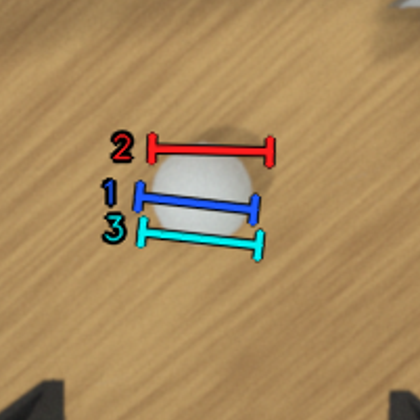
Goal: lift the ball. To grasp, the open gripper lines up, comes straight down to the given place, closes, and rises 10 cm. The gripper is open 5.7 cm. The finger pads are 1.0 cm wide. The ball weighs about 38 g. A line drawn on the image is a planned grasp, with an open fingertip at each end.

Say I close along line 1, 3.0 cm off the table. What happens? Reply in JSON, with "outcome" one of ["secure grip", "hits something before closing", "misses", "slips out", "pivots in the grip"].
{"outcome": "secure grip"}
